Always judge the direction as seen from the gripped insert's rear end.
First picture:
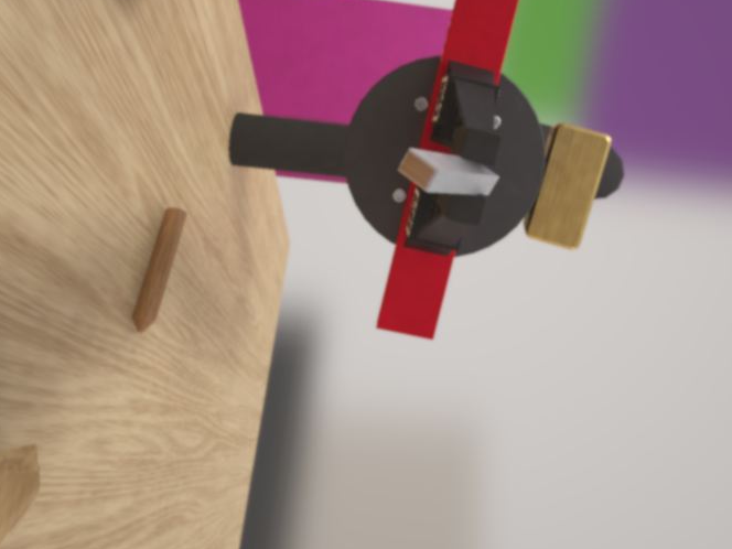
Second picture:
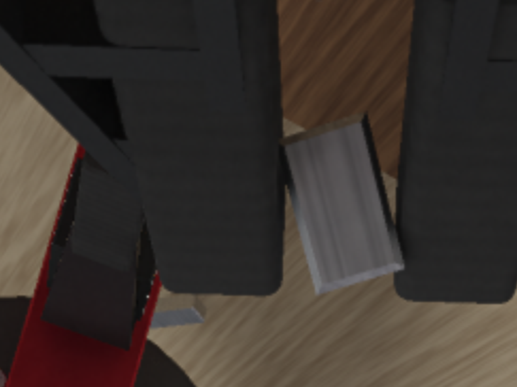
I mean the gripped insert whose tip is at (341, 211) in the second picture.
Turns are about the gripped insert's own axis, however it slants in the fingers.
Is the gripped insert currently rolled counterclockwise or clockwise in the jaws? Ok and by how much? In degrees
Counterclockwise, 17.6°
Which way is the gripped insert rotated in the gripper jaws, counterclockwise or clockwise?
Counterclockwise
